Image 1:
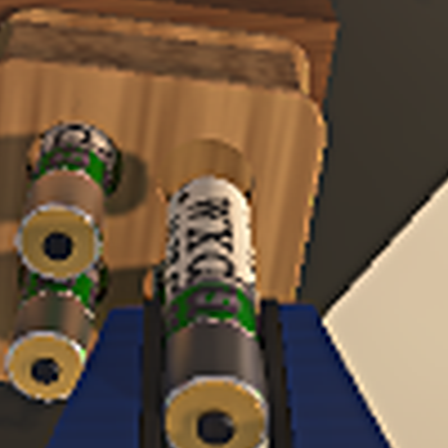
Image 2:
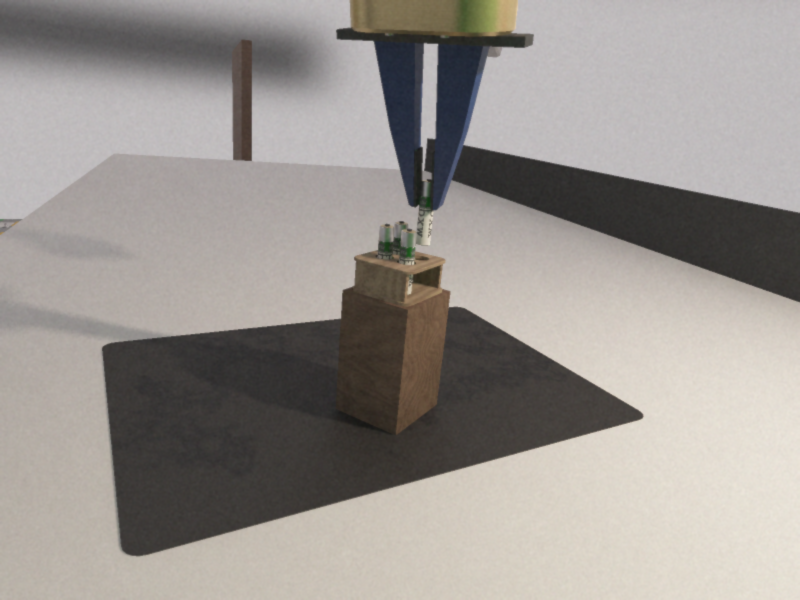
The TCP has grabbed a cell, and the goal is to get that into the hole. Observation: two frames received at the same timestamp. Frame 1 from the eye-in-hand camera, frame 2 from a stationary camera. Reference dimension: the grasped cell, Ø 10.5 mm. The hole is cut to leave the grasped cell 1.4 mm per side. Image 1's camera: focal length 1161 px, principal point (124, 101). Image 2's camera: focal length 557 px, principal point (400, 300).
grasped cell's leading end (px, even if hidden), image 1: (207, 212)
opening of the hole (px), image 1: (204, 181)
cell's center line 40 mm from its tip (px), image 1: (214, 398)
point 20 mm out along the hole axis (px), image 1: (207, 253)
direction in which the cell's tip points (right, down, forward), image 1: [0.05, -0.37, 0.93]
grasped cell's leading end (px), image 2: (422, 243)
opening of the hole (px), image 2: (420, 258)
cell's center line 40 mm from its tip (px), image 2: (428, 187)
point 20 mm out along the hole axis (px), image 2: (423, 230)
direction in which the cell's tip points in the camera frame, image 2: [-0.09, 0.94, 0.32]
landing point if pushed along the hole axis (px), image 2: (421, 257)
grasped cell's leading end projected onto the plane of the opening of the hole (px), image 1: (206, 177)
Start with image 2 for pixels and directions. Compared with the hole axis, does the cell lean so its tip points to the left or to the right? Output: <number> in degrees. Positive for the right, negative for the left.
0
